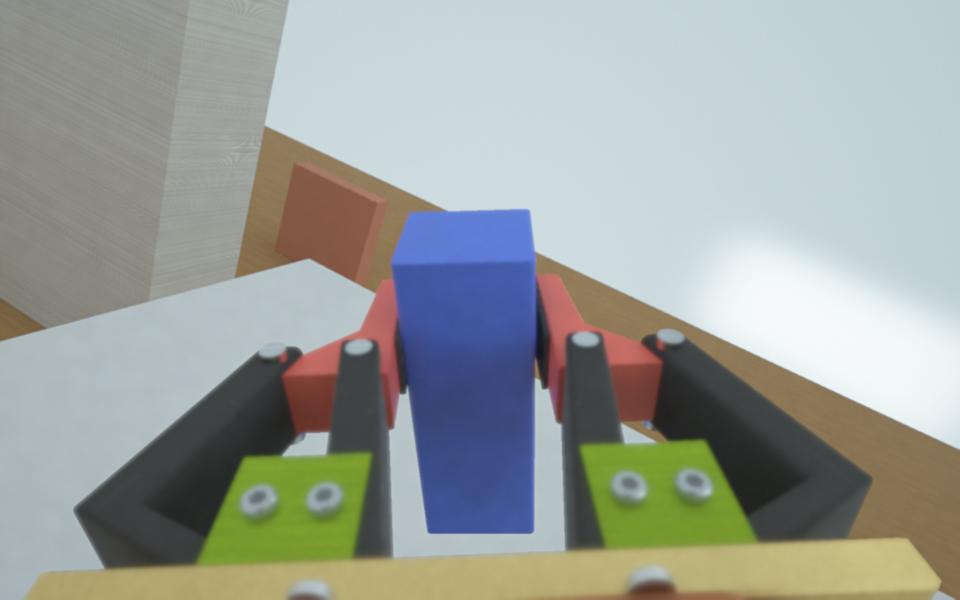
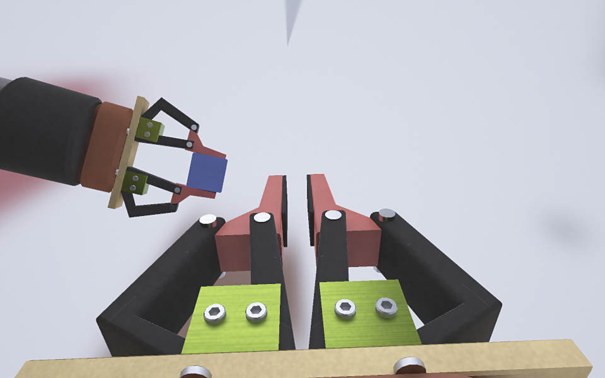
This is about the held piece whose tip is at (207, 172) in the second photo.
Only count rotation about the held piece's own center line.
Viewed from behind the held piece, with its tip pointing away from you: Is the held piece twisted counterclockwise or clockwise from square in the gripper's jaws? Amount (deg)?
3.6° clockwise
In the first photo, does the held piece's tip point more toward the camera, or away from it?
Away
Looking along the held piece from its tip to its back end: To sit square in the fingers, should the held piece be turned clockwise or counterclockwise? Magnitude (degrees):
3.6° clockwise
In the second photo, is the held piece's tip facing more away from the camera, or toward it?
Toward
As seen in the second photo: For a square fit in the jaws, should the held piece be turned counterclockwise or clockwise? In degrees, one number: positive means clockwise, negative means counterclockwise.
3.6
